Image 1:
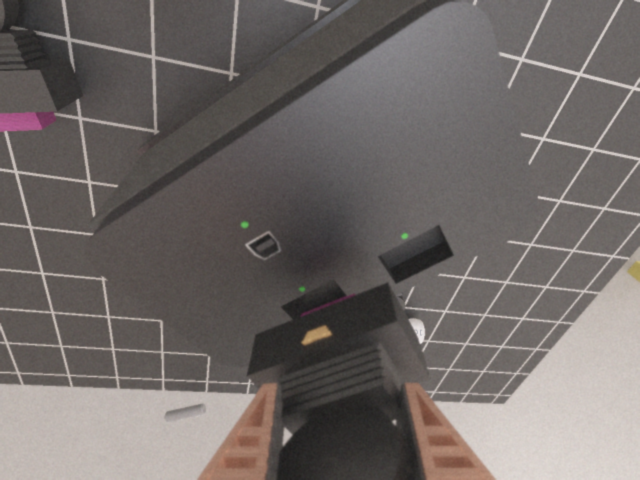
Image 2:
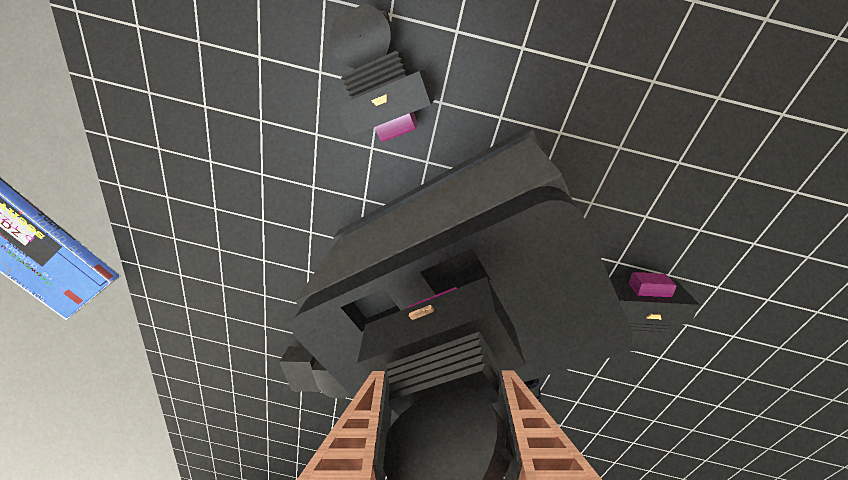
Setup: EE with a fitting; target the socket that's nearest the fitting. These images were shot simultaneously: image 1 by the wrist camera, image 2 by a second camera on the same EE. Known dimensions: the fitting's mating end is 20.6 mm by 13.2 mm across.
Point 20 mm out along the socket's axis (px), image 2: (453, 308)
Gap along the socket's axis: 12.2 mm
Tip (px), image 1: (336, 315)

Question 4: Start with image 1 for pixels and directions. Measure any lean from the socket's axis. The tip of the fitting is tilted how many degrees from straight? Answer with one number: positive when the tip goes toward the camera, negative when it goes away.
-3.9°

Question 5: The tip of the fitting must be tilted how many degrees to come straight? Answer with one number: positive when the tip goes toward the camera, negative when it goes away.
+3.9°
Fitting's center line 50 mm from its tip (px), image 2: (445, 446)
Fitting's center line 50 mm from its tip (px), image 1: (342, 467)
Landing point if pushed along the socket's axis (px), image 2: (441, 288)
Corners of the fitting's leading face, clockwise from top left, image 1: (302, 313), (354, 293), (369, 317), (319, 336)
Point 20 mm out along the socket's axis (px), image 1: (322, 348)

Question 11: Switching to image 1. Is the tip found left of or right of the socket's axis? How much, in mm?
Right, 6.1 mm

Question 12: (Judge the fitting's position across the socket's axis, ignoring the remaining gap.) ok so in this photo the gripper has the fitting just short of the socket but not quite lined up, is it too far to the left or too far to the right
too far to the right
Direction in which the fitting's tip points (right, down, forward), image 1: [0.01, -0.53, 0.85]
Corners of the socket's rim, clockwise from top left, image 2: (419, 271), (472, 248), (490, 279), (439, 300)
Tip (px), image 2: (439, 307)
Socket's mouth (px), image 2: (455, 275)

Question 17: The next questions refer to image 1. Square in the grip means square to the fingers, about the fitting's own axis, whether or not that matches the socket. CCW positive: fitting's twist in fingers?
+27.0°

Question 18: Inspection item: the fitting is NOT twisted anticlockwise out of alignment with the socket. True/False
True

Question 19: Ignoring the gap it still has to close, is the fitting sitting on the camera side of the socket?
Yes
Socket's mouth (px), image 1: (317, 305)
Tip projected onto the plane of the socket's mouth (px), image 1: (331, 291)

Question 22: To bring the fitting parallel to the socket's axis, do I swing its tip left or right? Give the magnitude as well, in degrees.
Left, 5.3°

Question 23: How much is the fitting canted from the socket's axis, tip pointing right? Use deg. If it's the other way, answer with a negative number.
5.3

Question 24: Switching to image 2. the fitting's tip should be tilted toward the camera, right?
no

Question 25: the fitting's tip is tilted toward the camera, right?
yes
